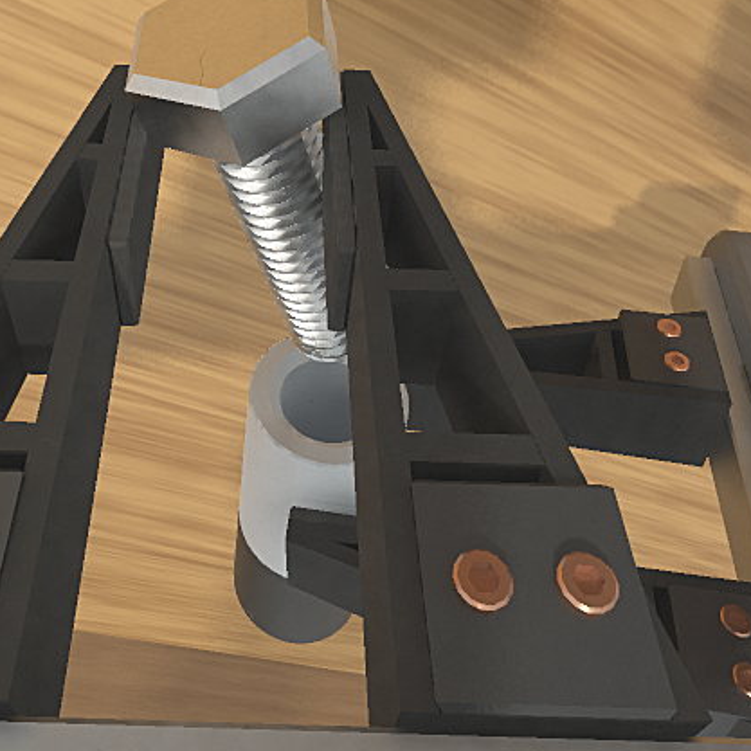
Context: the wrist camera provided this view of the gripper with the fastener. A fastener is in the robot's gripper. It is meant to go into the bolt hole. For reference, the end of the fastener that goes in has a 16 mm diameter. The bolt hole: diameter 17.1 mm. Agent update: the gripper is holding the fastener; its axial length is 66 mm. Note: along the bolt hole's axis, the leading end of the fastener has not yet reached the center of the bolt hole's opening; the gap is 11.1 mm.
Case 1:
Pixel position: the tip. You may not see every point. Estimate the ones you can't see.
(334, 325)
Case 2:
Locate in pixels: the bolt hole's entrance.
(329, 392)
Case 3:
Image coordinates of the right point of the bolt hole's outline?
(377, 403)
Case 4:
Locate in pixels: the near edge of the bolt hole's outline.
(322, 435)
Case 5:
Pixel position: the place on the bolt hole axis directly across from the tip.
(336, 352)
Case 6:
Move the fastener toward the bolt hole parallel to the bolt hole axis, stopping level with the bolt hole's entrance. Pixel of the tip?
(327, 365)
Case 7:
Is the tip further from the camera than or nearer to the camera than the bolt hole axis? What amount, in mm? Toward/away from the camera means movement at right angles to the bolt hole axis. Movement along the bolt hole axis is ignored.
5.7 mm further
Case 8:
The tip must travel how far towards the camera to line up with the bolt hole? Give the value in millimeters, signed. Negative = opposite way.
5.7
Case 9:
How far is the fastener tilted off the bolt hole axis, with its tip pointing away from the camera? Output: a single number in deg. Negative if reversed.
9
